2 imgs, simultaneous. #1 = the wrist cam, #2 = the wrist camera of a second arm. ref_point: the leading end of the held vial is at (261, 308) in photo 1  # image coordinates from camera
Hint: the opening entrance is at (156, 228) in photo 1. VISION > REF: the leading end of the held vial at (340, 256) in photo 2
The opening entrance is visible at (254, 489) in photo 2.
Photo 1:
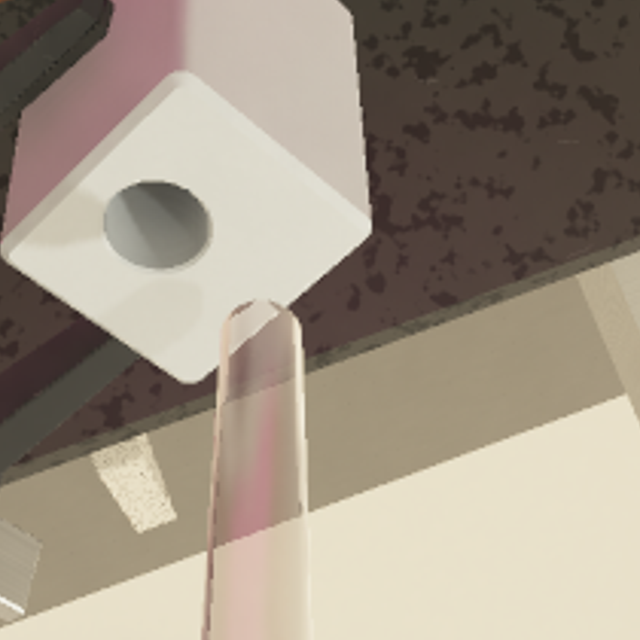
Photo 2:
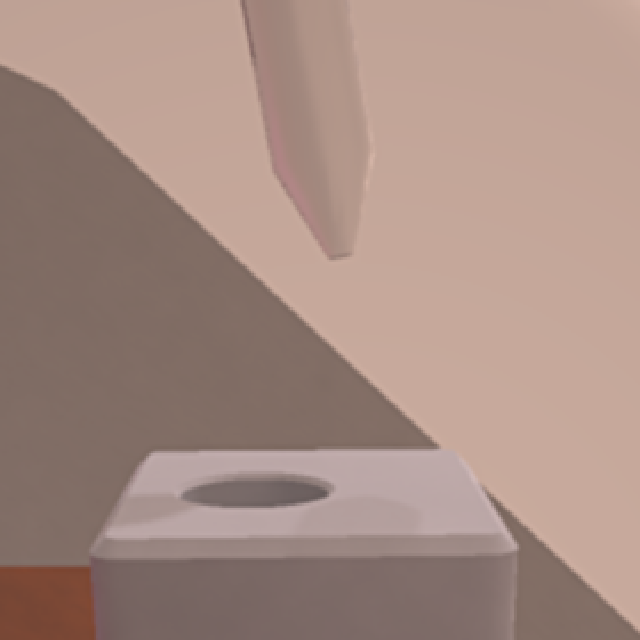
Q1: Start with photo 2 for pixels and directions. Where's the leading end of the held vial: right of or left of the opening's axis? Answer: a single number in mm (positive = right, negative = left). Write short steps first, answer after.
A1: Tip at (340, 256), opening at (254, 489)
Gap along the axis ≈ 18.7 mm
Pushed straight in, it lands at (341, 464)
Its miss has a component of 87.4 px right
Scale that way ≈ 11.0 px/mm
Offset = 87.4 / 11.0 = 7.9 mm
So: 7.9
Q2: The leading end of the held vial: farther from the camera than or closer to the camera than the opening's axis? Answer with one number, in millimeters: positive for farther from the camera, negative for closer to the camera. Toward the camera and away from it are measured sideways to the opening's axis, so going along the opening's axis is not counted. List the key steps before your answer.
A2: Photo 2: tip at (340, 256), opening at (254, 489)
Photo 1: tip at (261, 308), opening at (156, 228)
Let g be the gap along the axis, d the offset away from photo 2's camera, and s the offset to the right in photo 2
s ≈ 7.9 mm
In photo 2 it looks 20.5 mm out along the axis: 0.98 g + 0.22 d - 0.01 s = 20.5
In photo 1 it looks 8.0 mm out along the axis: 0.57 g - 0.65 d + 0.5 s = 8.0
Solving: g = 18.7 mm, d = 10.2 mm
So: 10.2
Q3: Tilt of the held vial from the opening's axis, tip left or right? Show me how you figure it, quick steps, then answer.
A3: Tip at (340, 256)
10 mm back along its center line: (319, 139)
If it were straight, that would be at (340, 135)
The difference has a component of 20.5 px left
At about 11.48 px/mm, that's 20.5 / 11.48 = 1.8 mm
Its back end leans asin(1.8 / 10) = 10° that way, so its tip points right
So: right
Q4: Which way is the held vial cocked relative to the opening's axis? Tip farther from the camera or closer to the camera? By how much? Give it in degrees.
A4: closer, 10 degrees
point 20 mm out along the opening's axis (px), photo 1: (150, 330)
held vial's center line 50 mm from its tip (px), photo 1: (258, 530)
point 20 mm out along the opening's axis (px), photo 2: (247, 247)
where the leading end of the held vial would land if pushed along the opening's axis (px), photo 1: (260, 214)
